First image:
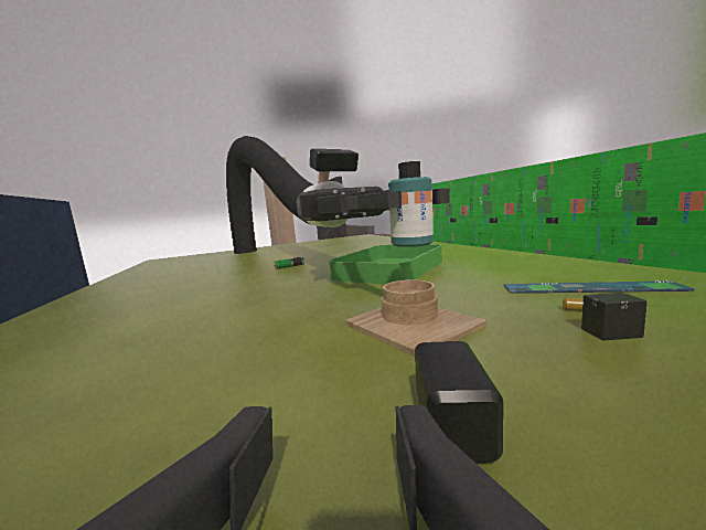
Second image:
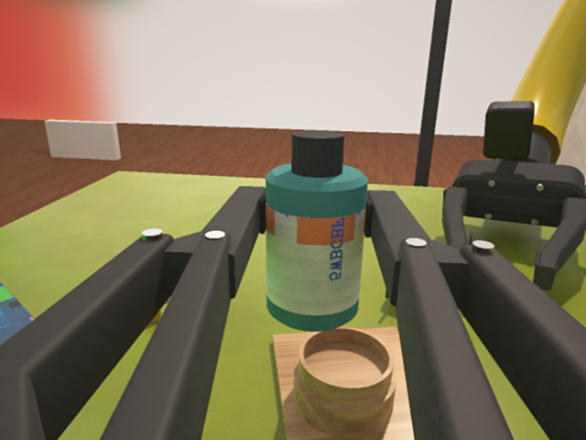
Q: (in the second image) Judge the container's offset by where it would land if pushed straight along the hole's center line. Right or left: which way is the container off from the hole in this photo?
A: It's off to the left.
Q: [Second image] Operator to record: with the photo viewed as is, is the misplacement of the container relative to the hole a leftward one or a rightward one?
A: Leftward
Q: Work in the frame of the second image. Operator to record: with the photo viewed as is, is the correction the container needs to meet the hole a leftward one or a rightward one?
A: Rightward
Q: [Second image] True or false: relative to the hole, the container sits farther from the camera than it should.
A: False
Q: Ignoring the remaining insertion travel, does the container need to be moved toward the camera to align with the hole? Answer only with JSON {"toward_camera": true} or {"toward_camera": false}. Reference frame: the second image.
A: {"toward_camera": false}
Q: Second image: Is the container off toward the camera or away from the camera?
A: toward the camera
